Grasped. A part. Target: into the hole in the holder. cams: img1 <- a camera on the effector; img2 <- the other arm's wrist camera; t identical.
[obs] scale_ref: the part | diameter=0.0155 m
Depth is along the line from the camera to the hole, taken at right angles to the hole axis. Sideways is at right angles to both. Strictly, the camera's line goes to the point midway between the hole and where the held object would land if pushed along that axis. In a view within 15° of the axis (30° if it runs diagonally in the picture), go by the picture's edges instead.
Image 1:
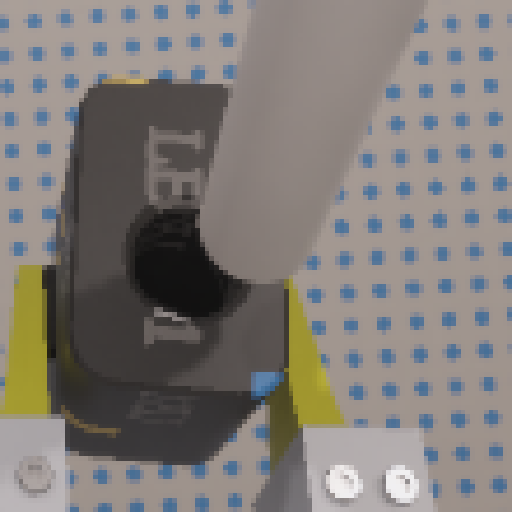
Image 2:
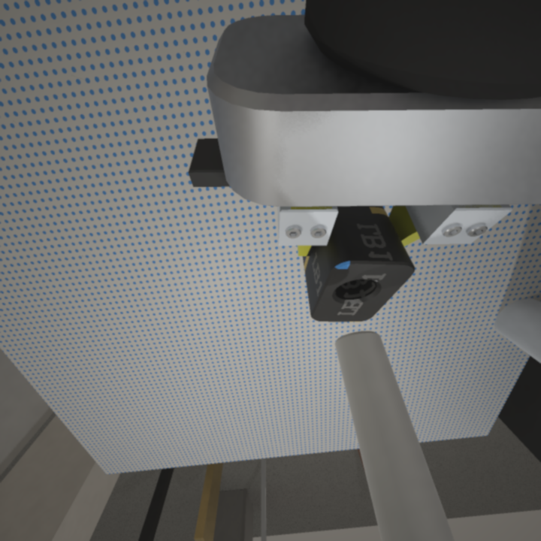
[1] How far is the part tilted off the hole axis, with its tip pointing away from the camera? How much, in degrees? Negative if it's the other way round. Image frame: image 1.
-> 0
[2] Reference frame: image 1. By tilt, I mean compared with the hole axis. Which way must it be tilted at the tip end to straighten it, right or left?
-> left
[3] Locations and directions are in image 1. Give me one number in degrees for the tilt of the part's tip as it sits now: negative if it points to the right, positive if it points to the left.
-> -4°
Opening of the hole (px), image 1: (189, 258)
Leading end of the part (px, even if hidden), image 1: (255, 229)
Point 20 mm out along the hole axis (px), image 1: (211, 212)
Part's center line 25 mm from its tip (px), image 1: (283, 152)
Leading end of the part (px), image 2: (356, 338)
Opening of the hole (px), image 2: (356, 292)
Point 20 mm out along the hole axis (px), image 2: (370, 339)
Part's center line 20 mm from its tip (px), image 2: (375, 403)
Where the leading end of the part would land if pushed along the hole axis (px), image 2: (343, 289)
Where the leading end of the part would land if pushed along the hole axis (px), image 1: (229, 274)
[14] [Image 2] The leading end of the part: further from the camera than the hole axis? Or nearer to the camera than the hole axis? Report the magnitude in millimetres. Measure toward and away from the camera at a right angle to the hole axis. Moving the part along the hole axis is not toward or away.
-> Nearer, 4.4 mm
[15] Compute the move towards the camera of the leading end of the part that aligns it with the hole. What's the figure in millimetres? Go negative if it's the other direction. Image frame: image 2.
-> -4.4
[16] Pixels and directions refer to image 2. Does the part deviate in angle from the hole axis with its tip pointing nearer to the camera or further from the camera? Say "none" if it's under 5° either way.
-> none
